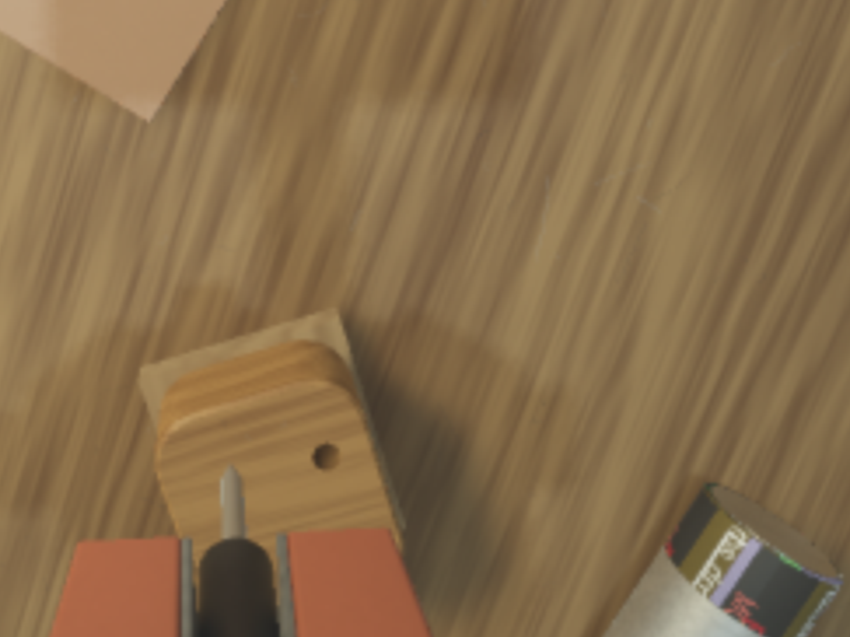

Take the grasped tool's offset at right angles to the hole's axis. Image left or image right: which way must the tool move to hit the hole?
Image right
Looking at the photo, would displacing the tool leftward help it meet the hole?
No
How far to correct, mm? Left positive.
-13.0 mm
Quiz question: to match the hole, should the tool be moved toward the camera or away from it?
Away from it
